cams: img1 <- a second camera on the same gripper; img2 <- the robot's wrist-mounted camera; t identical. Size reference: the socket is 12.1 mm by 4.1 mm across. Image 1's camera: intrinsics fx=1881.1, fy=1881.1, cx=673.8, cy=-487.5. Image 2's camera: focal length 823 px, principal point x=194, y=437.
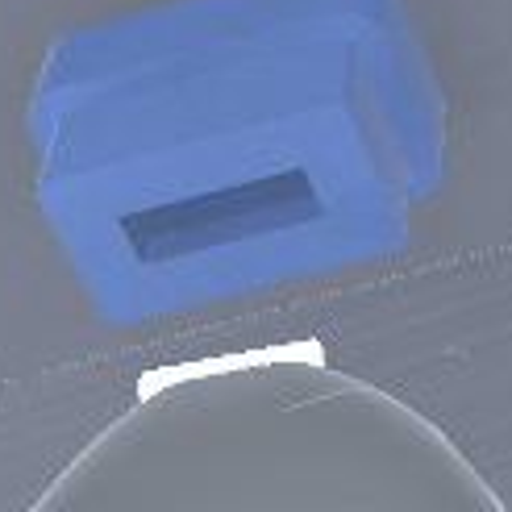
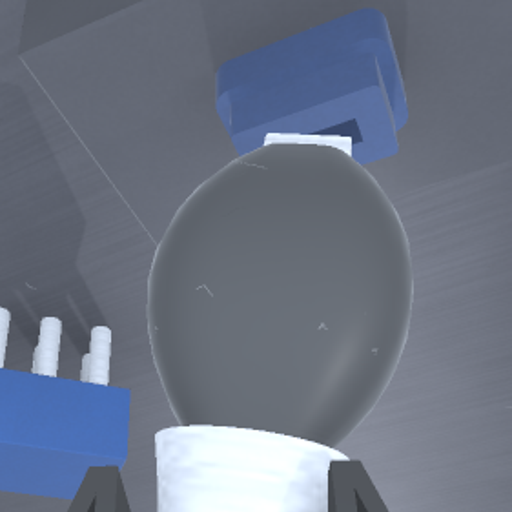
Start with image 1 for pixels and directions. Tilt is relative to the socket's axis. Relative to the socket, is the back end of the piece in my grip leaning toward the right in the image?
Yes

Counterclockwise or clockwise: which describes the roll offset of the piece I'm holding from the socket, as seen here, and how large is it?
Clockwise, 17°.

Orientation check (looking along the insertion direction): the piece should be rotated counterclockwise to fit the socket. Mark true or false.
True

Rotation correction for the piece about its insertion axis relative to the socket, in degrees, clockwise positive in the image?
-17

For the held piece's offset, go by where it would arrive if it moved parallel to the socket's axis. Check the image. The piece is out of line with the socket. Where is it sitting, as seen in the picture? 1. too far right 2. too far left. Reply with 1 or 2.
1

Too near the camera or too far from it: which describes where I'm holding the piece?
Too far from it.

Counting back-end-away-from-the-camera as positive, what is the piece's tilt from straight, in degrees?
-5 degrees

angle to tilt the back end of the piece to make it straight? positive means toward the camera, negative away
-5°
